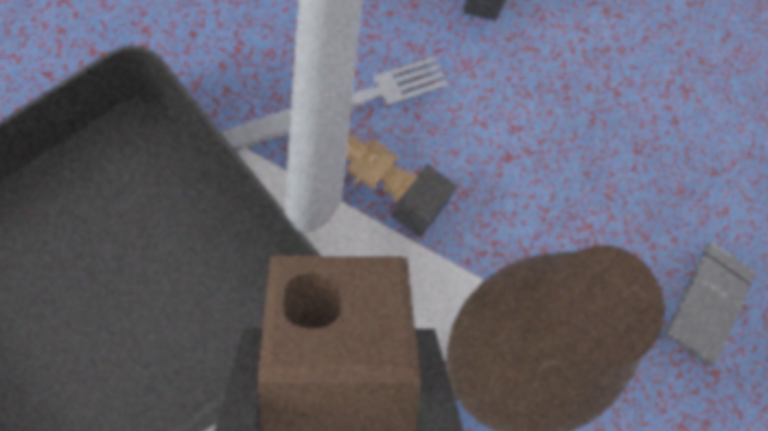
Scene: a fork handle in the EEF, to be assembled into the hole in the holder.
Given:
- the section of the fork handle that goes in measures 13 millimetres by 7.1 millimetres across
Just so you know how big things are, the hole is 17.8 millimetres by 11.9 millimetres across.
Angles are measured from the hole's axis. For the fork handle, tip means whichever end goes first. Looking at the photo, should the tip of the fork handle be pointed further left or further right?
It should be pointed further right.

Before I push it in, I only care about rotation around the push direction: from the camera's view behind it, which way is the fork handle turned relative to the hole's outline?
Clockwise

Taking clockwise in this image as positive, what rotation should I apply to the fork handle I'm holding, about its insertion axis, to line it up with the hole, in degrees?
-39°

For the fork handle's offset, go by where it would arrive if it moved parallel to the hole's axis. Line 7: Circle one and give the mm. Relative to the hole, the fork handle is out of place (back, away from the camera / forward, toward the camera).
Back, away from the camera, 3.3 mm

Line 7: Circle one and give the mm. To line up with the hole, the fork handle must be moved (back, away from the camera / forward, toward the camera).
Forward, toward the camera, 3.3 mm
